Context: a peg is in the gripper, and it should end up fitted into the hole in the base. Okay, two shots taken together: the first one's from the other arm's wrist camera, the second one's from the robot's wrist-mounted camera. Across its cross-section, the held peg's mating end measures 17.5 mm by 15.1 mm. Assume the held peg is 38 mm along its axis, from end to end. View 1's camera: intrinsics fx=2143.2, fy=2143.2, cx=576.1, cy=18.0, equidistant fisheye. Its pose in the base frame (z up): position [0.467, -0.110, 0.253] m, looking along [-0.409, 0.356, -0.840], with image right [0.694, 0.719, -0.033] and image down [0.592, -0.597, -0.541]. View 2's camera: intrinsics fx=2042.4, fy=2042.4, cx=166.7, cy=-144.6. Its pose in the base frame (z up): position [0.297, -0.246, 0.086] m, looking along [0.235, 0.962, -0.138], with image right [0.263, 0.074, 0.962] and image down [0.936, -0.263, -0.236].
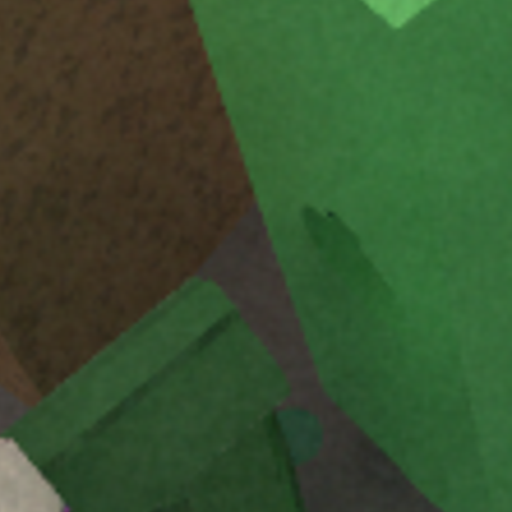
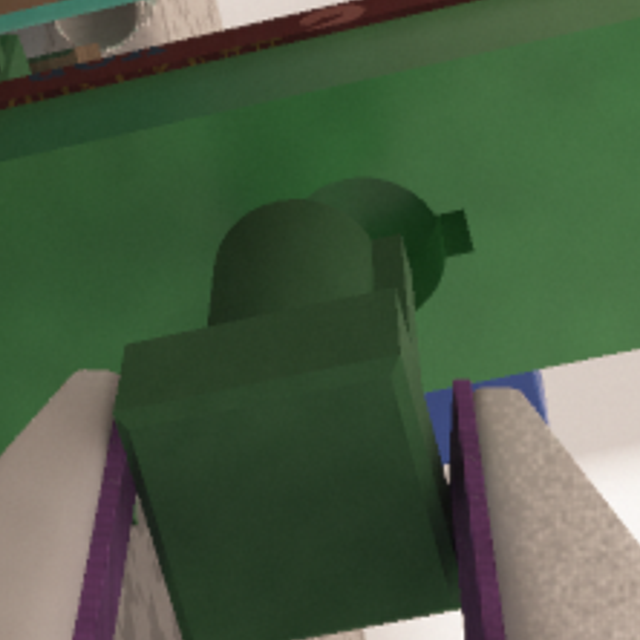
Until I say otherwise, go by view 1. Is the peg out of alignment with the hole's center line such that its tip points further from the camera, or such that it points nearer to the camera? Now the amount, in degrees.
0 deg

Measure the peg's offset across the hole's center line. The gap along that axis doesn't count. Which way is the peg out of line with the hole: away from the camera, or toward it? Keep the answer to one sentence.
It is out of line away from the camera.

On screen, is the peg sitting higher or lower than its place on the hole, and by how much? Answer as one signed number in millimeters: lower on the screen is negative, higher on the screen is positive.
+2 mm

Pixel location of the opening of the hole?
[354, 269]

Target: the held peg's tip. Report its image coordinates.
[240, 335]

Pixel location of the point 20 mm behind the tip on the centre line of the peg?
[85, 465]

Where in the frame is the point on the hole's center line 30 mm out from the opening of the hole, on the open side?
[116, 469]

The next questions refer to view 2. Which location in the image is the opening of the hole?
[363, 253]

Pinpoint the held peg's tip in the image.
[297, 276]

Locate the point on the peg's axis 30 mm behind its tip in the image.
[293, 460]

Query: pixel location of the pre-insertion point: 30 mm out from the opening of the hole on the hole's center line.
[370, 419]

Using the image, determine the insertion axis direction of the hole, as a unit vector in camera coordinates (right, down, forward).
[0.07, -0.26, 0.96]

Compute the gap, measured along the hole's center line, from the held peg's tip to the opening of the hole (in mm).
12 mm

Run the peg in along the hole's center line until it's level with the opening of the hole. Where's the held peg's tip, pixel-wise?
[298, 219]

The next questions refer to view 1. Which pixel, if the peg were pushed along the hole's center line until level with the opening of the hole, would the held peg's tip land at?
[329, 261]

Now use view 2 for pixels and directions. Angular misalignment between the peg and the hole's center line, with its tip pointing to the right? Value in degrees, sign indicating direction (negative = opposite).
0

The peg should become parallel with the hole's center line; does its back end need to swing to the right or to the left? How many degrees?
0 deg

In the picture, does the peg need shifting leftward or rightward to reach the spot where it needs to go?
It needs shifting rightward.

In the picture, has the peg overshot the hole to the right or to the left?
It has overshot to the left.
